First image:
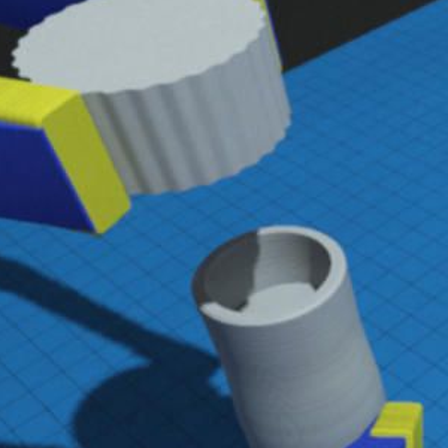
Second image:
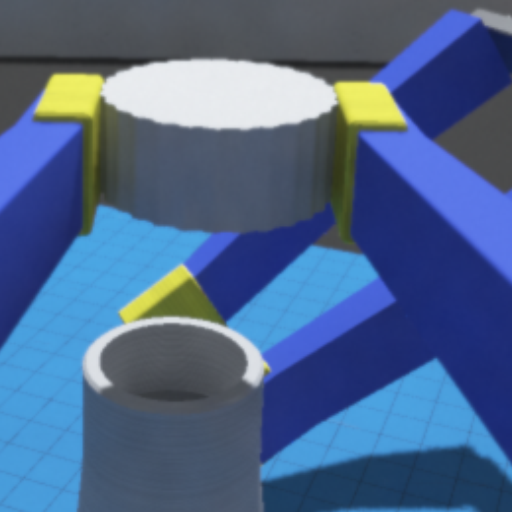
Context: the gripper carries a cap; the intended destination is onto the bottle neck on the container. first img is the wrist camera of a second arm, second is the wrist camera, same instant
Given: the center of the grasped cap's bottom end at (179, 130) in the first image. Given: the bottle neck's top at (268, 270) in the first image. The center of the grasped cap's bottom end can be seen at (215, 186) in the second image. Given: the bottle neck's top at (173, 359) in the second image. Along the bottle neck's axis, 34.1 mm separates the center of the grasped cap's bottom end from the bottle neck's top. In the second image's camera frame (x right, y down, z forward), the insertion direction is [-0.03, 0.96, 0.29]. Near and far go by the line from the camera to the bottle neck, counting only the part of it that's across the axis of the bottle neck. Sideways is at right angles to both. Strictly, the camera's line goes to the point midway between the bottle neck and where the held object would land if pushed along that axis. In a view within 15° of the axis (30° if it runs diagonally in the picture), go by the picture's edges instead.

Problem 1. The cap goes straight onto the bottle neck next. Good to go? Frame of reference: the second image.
Not yet. Move the cap 6 mm left and 3 mm away from the camera. Then slide it straight on.
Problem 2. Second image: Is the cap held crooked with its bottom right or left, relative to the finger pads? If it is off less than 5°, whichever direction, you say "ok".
ok
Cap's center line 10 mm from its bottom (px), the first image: (157, 72)
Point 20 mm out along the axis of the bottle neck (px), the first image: (240, 186)
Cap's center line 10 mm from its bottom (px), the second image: (217, 128)
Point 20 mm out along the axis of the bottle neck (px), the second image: (176, 255)
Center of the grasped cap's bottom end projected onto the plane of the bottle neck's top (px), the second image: (209, 370)
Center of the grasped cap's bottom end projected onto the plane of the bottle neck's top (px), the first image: (238, 286)
